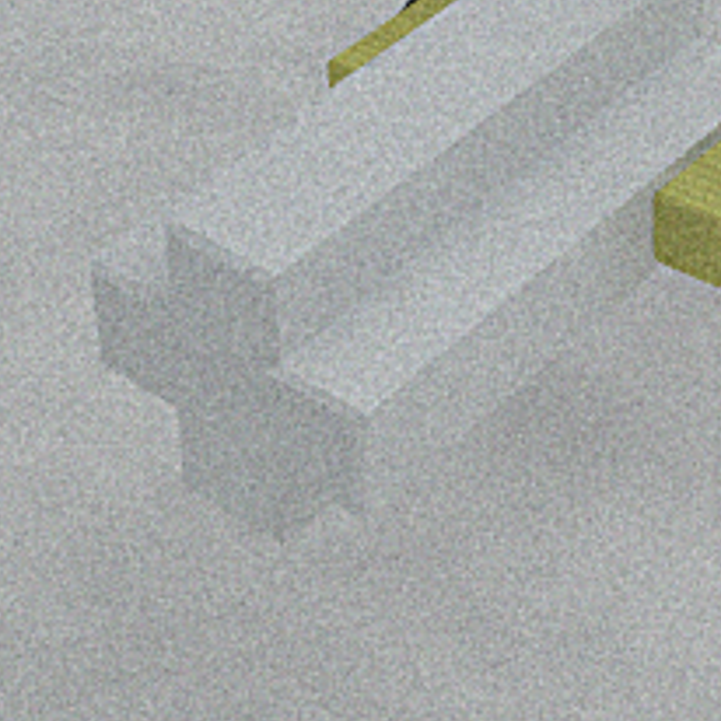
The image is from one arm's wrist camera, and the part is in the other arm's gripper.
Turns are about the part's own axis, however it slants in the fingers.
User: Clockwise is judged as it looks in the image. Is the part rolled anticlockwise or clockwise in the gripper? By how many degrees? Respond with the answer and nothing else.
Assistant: clockwise, 6°

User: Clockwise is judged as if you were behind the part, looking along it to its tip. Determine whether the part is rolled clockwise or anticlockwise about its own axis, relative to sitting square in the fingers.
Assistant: anticlockwise

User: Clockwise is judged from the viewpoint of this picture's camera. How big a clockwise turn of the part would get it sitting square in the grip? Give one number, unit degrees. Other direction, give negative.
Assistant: -6

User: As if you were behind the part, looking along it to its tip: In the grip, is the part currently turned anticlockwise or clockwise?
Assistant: anticlockwise
